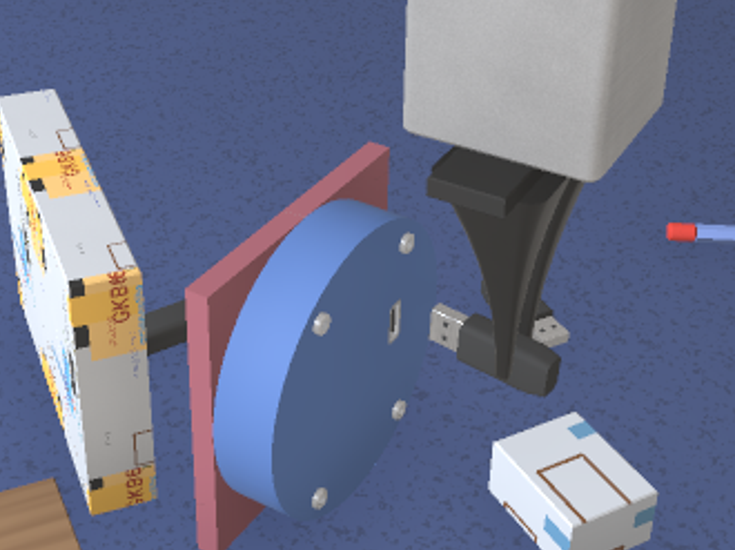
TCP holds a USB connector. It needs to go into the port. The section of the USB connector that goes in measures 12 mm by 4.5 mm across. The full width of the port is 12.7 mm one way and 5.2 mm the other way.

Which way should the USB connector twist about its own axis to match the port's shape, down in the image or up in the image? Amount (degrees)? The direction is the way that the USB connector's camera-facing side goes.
Can't tell exactly from this view: somewhere between 10° up and 18° down. A closer look or another angle would help.
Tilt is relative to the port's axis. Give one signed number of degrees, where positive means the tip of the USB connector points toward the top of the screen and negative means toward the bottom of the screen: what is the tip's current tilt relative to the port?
4
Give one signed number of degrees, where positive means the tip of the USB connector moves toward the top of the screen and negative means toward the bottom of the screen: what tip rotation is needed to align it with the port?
-4
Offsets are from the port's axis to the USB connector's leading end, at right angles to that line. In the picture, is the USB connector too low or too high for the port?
It's too high in the picture.
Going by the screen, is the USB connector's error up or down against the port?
The error is up on the screen.
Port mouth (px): x=394, y=321
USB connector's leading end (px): x=433, y=320
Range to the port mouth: 44.7 cm
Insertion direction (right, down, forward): [-0.86, -0.28, 0.43]
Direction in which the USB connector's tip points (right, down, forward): [-0.81, -0.34, 0.47]
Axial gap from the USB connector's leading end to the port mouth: 14.0 mm
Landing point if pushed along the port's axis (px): x=395, y=306
